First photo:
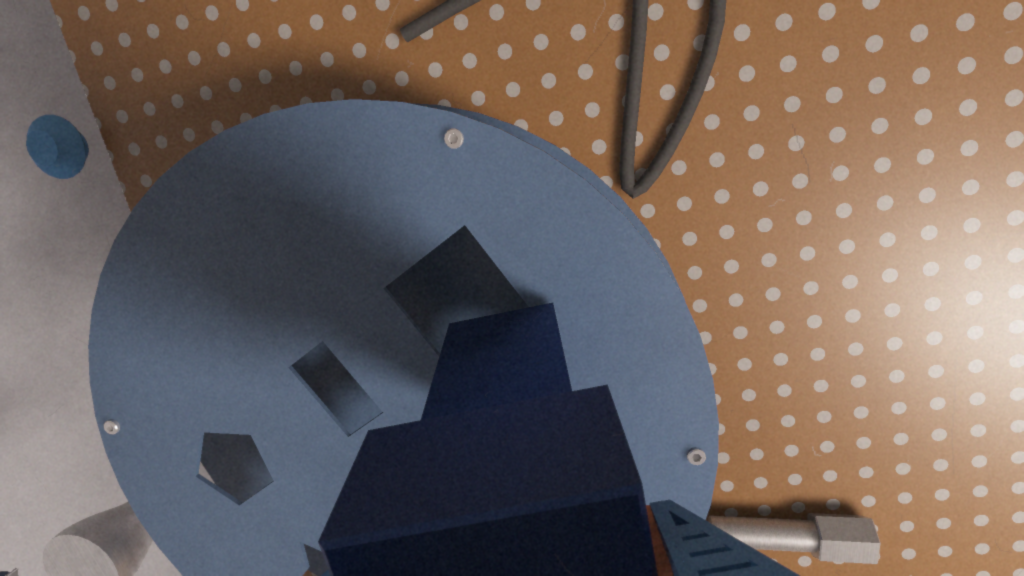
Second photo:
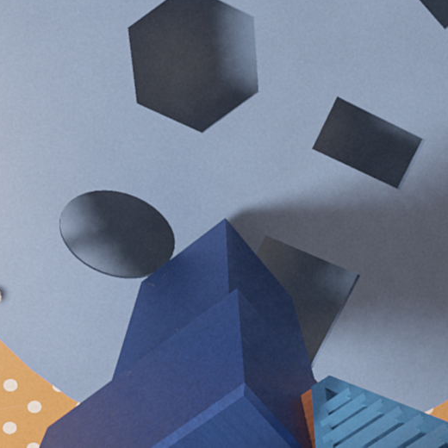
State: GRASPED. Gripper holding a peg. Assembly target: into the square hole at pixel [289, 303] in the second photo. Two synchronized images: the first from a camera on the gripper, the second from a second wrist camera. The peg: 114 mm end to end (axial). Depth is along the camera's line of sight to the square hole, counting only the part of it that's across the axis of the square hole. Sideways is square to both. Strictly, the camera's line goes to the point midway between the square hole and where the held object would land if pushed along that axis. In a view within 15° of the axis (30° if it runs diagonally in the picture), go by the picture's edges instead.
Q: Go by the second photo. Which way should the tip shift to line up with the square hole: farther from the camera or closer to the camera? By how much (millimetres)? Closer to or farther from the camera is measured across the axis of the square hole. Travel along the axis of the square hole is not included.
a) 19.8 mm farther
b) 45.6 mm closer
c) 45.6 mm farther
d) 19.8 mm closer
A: a
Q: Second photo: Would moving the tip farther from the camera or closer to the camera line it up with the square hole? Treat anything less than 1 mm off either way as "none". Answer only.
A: farther
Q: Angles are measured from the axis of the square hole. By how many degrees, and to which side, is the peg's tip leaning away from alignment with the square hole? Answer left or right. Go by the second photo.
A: 9 degrees, right
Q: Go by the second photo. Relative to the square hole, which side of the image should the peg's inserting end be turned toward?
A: Left
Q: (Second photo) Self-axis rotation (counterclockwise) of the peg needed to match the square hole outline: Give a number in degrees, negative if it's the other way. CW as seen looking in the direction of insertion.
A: 26
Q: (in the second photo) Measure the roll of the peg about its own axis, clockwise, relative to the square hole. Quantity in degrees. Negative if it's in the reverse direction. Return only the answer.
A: 26
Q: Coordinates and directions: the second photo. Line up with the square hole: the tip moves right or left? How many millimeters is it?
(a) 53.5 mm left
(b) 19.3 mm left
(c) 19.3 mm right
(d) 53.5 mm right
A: c
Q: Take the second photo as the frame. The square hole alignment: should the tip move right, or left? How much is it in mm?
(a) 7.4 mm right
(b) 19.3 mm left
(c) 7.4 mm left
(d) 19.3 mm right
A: d
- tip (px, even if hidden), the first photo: [511, 359]
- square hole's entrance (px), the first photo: [457, 300]
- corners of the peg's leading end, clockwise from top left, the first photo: [453, 324], [550, 305], [568, 393], [475, 411]
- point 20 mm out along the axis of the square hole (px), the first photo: [442, 319]
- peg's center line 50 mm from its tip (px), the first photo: [511, 435]
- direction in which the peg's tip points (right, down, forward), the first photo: [0.00, -0.29, 0.96]
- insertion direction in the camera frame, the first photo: [0.15, -0.28, 0.95]
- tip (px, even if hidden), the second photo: [216, 288]
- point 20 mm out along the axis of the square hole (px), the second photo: [306, 327]
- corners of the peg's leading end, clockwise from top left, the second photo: [146, 281], [224, 221], [286, 295], [209, 350]
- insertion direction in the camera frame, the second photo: [-0.14, -0.23, 0.96]
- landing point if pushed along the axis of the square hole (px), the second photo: [215, 284]
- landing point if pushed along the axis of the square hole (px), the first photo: [513, 355]
